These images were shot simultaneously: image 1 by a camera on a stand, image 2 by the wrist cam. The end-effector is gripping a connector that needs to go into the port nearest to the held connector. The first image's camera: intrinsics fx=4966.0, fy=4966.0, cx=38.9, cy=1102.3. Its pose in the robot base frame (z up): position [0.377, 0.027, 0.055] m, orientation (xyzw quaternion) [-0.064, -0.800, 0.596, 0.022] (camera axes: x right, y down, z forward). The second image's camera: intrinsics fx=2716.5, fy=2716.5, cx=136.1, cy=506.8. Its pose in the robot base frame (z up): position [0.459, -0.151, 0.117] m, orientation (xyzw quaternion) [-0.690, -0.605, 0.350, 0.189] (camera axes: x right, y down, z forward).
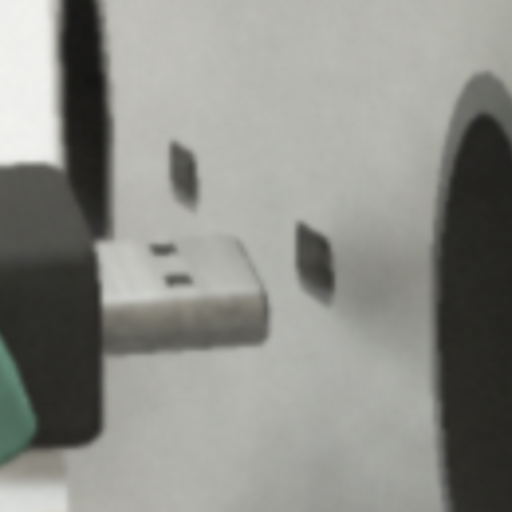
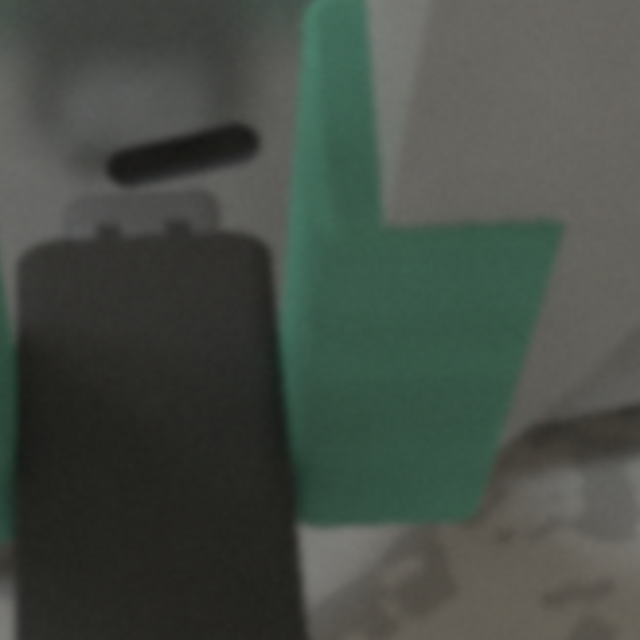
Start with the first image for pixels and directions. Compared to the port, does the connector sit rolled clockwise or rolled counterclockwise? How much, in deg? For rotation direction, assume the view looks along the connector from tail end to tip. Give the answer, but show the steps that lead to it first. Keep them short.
Across its tip, its midline runs from (252, 259) to (252, 318)
Matched to the port, that would run from (251, 257) to (254, 319)
So it's rolled about 13° clockwise
So: clockwise, 13°
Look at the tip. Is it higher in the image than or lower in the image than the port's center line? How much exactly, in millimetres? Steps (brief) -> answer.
Tip at (252, 288), port at (314, 264)
Gap along the axis ≈ 2.1 mm
Pushed straight in, it lands at (303, 285)
Its miss has a component of 20.6 px down in the image
Scale that way ≈ 25.3 px/mm
Offset = 20.6 / 25.3 = 0.8 mm
So: lower, 0.8 mm
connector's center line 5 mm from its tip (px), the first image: (130, 297)
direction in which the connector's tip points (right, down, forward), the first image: [0.99, -0.09, 0.11]
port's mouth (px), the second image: (182, 156)
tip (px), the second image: (141, 207)
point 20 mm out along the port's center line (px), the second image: (197, 409)
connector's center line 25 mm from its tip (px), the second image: (157, 545)
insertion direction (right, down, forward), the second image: [-0.02, -0.70, 0.71]
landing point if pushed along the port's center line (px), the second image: (140, 183)
